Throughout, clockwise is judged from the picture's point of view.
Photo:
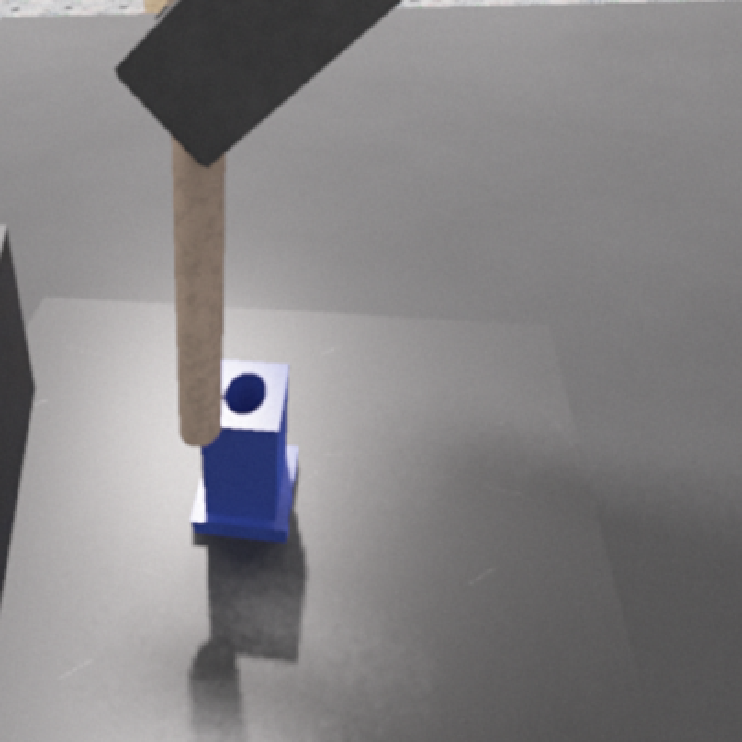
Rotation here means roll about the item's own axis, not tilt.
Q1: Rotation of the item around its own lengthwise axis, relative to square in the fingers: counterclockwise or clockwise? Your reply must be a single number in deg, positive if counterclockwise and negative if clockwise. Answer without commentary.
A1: -1
